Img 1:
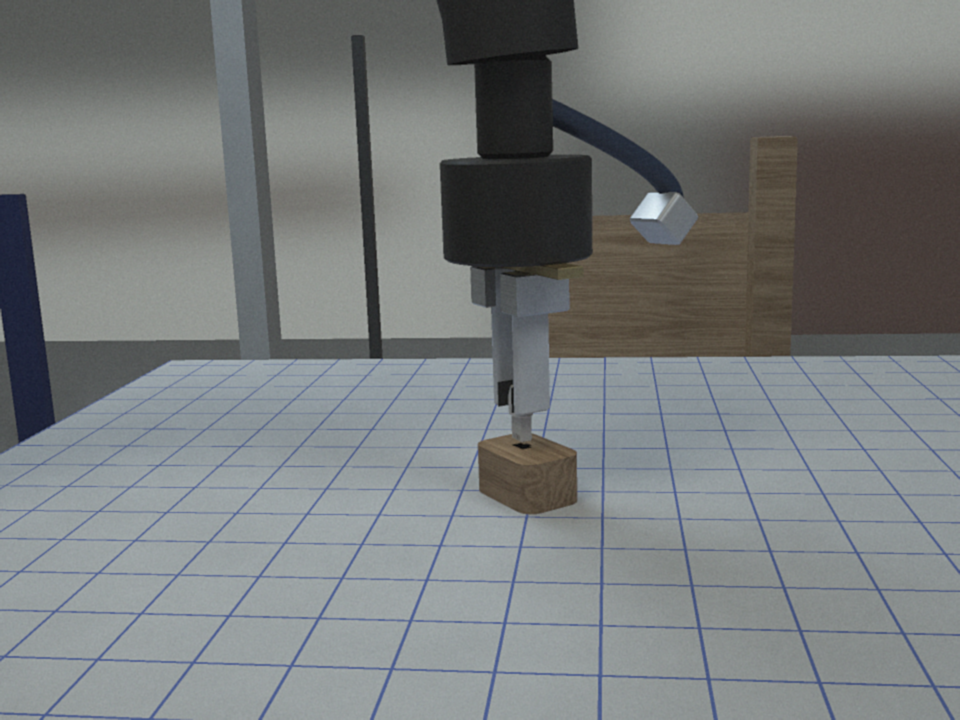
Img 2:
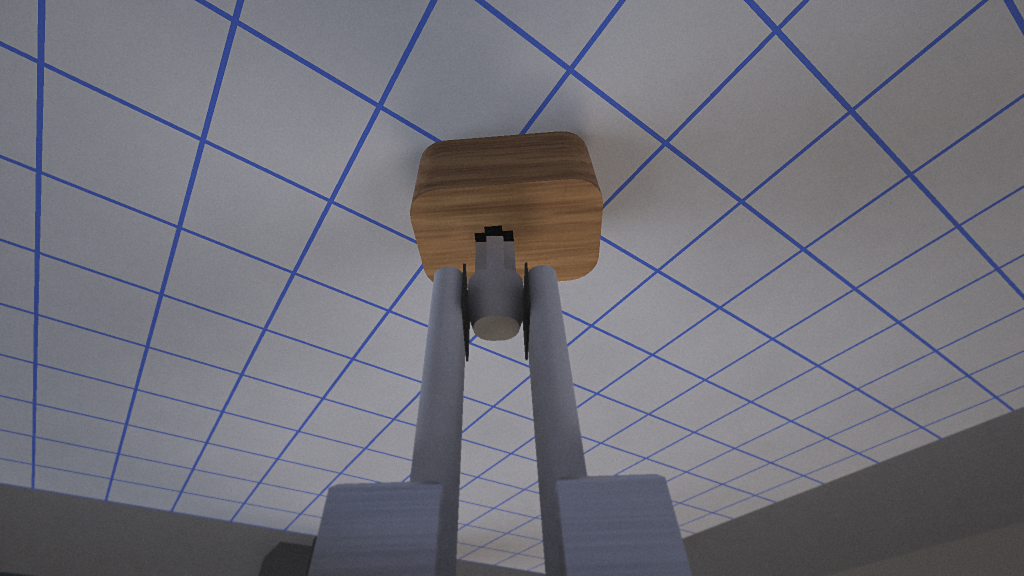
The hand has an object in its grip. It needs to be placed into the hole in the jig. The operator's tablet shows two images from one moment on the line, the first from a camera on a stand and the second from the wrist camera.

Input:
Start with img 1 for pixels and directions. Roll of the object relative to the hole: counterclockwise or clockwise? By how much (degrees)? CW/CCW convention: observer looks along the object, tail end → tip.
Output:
Clockwise, 4.5 degrees
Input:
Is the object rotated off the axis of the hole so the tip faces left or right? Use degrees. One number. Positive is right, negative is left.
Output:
0.0
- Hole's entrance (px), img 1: (521, 446)
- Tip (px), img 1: (521, 439)
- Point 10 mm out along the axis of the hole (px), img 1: (521, 429)
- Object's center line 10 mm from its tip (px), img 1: (521, 422)
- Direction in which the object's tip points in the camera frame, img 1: [0.03, 0.97, 0.22]
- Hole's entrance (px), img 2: (494, 240)
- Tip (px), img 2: (495, 249)
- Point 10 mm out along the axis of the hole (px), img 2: (495, 261)
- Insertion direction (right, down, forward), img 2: [-0.04, -0.70, 0.71]
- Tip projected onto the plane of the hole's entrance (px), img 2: (494, 240)
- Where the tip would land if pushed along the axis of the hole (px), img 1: (521, 446)
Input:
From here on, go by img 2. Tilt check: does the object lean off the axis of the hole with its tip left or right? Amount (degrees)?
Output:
0.0 degrees
